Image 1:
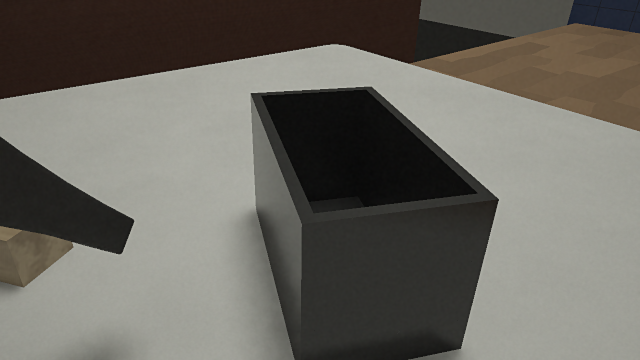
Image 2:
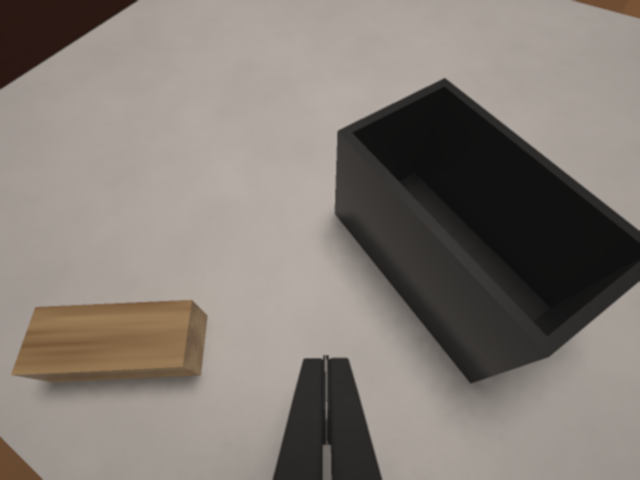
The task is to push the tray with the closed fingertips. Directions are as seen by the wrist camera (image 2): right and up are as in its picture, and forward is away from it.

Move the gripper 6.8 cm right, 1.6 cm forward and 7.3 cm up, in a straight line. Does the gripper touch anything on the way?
Yes
